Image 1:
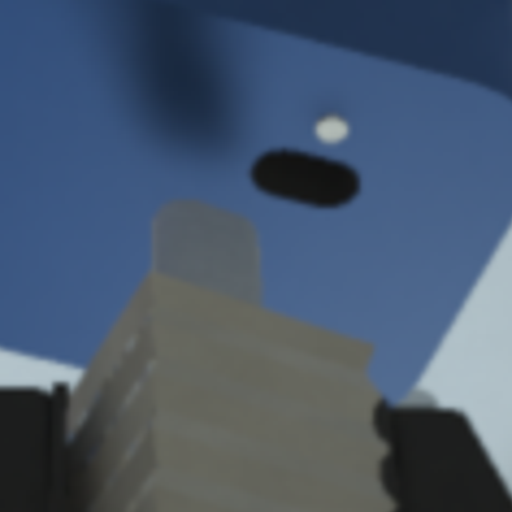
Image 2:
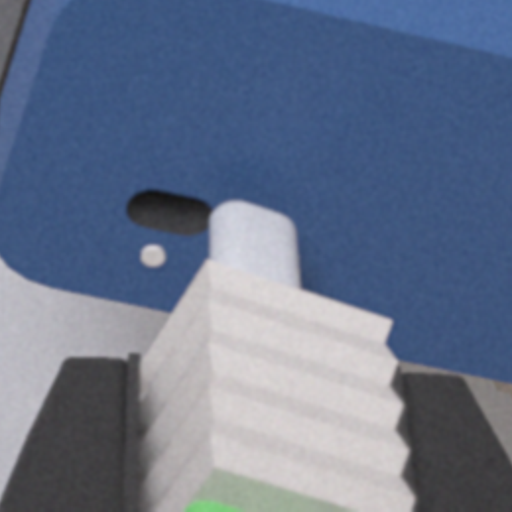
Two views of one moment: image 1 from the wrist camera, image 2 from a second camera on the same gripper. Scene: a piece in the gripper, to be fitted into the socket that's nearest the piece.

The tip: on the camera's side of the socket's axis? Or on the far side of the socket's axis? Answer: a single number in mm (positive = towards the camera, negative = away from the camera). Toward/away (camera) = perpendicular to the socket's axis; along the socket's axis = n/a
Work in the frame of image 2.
1.2
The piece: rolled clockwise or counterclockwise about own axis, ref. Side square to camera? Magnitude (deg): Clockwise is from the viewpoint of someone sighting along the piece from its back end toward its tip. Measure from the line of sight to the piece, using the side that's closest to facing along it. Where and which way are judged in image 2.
Clockwise, 27°
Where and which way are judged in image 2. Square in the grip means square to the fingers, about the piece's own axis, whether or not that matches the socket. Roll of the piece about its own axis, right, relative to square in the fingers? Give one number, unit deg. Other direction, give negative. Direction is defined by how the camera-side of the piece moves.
21
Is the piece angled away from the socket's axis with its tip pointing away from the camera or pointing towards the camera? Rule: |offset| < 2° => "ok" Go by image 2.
ok
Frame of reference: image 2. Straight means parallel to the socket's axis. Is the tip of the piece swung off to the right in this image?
Yes.
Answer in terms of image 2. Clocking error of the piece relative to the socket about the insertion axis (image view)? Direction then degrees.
CW 7 deg
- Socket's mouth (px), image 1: (305,178)
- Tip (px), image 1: (205,227)
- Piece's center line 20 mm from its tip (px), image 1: (215,459)
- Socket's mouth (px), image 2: (170,212)
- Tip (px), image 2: (252,225)
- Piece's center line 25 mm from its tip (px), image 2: (263,468)
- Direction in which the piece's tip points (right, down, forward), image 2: [0.05, -0.58, 0.81]
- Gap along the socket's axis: 3.4 mm
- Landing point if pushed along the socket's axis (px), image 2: (250,197)
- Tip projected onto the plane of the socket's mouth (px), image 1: (204,193)
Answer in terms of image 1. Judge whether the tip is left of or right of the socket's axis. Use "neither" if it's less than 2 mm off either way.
Left
